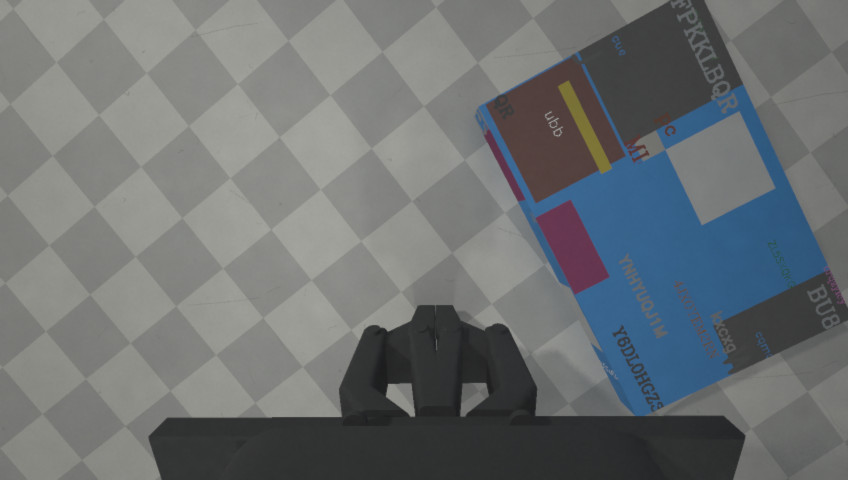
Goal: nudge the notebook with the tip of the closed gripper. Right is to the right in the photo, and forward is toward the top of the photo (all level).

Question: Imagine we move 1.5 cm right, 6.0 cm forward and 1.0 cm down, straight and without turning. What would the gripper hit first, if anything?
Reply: The table
